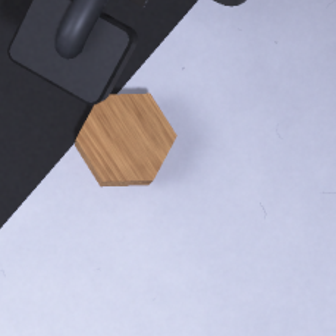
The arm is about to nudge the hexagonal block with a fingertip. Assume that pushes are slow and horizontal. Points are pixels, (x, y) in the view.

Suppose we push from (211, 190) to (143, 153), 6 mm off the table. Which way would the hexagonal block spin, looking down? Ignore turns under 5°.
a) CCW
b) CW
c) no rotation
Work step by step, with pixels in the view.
In the view, it goes mostly left.
The center of mass is at (124, 140).
The push's line passes through the center of mass.
Pushing left, through the center of mass, slides it with almost no turn.
Answer: c
